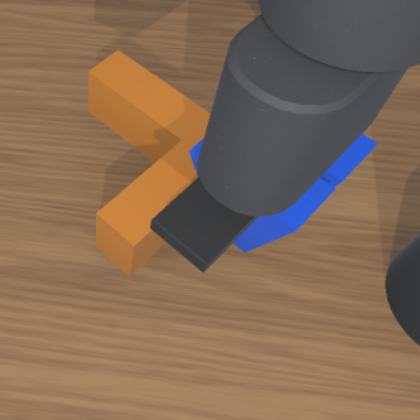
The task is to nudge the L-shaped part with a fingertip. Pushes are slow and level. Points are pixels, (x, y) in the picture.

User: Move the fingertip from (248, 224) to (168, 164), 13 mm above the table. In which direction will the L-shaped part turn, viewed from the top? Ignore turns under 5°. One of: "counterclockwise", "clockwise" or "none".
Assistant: none

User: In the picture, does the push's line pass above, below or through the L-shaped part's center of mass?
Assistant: Through it

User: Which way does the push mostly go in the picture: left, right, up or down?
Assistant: left
